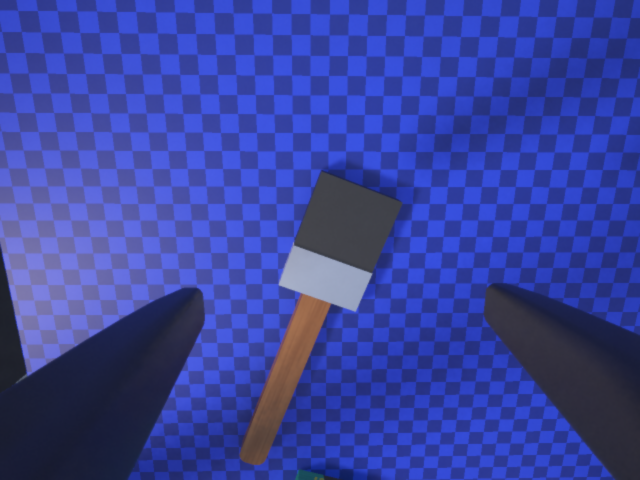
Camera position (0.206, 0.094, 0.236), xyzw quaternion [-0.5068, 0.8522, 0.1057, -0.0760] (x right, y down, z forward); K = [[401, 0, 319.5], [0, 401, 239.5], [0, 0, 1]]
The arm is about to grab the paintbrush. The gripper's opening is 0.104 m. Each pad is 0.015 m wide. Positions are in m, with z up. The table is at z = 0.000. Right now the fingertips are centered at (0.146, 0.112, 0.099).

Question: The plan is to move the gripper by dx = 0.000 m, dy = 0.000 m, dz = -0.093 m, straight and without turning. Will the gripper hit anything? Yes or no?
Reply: No
